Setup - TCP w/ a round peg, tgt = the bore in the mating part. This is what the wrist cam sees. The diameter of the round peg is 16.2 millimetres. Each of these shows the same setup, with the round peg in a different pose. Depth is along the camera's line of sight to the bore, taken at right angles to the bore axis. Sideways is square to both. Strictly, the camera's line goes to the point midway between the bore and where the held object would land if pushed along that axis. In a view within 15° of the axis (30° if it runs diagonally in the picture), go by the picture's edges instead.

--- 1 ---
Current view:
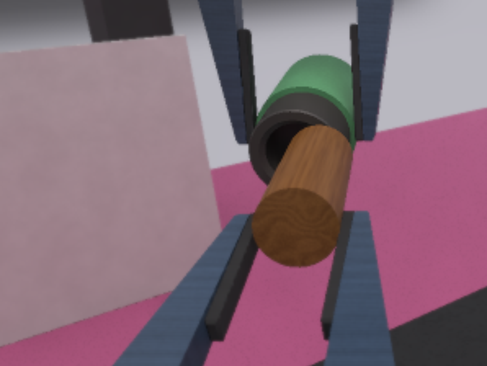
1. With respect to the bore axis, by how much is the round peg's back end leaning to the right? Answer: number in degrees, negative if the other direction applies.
0
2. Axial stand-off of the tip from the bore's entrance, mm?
2 mm

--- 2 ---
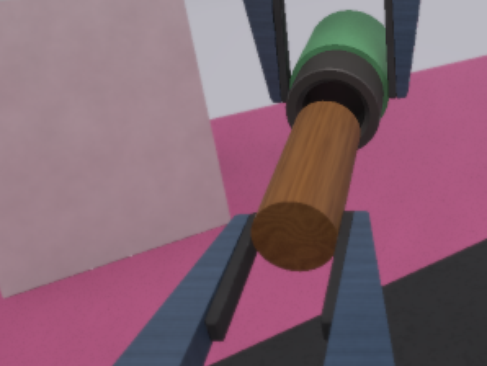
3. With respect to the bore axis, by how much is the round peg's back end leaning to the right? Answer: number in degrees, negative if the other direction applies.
0
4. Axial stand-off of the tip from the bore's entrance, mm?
10 mm

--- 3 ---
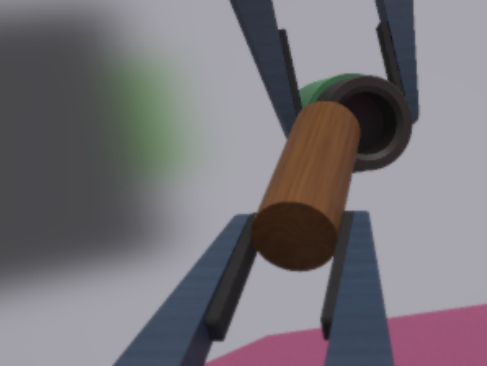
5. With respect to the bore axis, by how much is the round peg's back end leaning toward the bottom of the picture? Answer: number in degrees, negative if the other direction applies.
27
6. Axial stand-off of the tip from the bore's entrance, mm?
5 mm

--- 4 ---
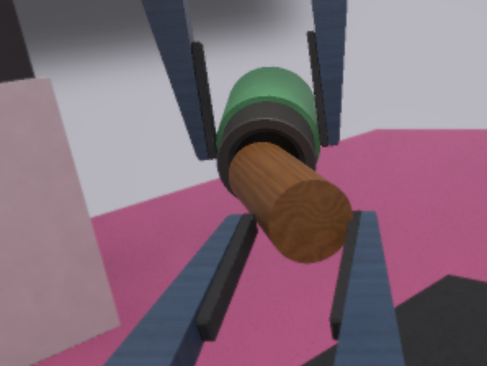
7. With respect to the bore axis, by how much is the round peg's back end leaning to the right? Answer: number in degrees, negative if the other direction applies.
13
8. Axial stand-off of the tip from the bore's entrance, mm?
3 mm

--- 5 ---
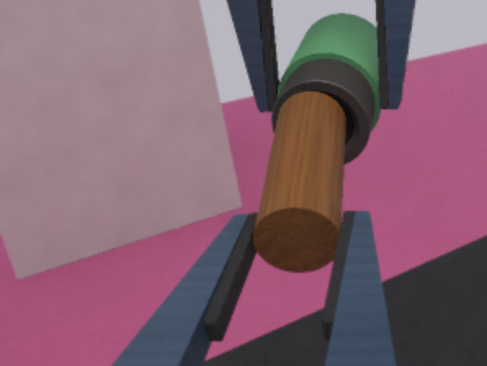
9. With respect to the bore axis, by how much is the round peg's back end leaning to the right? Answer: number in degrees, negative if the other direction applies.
7
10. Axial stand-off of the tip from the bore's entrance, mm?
2 mm

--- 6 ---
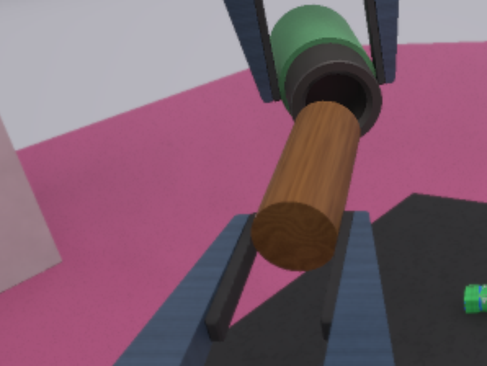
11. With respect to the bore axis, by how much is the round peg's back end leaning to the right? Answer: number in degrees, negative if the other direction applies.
-17
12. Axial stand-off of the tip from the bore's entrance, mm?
14 mm

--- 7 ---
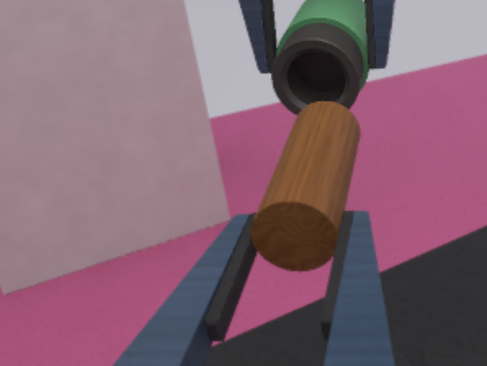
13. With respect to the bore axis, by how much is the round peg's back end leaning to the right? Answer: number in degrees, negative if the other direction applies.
0
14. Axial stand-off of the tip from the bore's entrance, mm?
25 mm

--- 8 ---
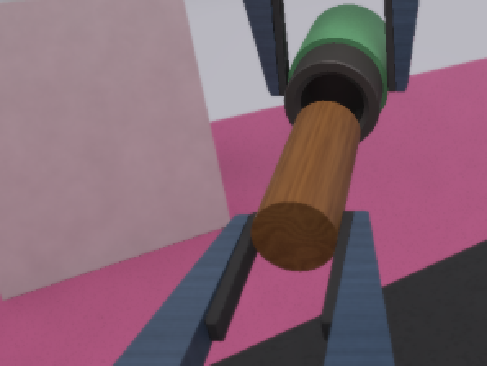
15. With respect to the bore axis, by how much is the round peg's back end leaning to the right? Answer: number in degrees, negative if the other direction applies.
0
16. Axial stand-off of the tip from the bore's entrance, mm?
10 mm
